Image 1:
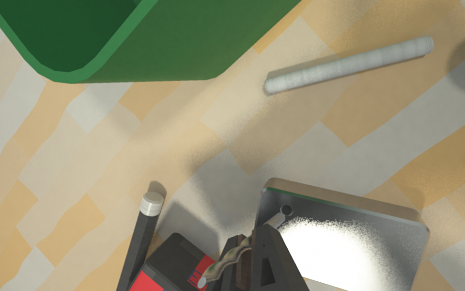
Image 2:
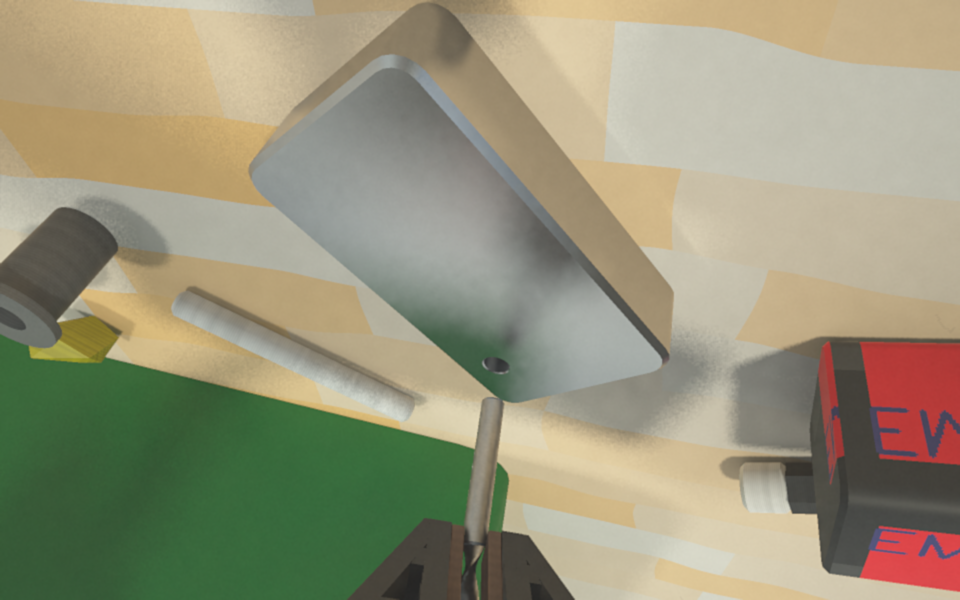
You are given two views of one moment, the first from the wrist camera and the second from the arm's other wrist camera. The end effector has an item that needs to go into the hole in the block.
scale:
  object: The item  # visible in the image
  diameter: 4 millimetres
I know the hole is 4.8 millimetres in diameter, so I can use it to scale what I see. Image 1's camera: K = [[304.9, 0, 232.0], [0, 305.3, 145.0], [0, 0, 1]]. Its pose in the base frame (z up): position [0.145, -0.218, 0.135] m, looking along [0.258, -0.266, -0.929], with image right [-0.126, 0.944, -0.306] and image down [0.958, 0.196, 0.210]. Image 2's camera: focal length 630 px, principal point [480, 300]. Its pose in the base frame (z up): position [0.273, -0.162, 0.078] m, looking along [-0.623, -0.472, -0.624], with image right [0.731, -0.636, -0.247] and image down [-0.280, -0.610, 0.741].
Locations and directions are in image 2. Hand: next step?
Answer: Tilt the item's rear end 7° left and 11° to the near side, pivoting on its leading end. Shift the item 1.2 mm left and 0.6 mm to the near side. Then slide it straight in.
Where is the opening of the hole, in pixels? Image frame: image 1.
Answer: [286, 210]
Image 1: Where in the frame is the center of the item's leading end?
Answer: [280, 217]
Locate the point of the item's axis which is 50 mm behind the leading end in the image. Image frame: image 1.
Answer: [210, 275]
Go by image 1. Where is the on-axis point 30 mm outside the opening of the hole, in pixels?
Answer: [273, 247]
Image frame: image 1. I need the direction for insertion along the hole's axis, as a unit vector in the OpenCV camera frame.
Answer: [0.31, -0.21, 0.93]
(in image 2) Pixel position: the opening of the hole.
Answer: [496, 365]
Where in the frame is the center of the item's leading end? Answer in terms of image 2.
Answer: [493, 400]
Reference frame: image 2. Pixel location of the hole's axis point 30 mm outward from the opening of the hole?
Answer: [450, 524]
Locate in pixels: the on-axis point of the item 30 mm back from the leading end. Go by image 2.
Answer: [468, 585]
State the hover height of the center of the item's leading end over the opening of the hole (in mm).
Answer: 6.8 mm
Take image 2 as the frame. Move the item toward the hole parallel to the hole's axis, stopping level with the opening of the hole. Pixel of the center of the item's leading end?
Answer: [502, 369]
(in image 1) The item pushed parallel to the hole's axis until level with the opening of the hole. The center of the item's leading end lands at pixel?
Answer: [283, 210]
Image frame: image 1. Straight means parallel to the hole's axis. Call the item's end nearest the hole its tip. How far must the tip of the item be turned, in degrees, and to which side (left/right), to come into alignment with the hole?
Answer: 13 degrees, left
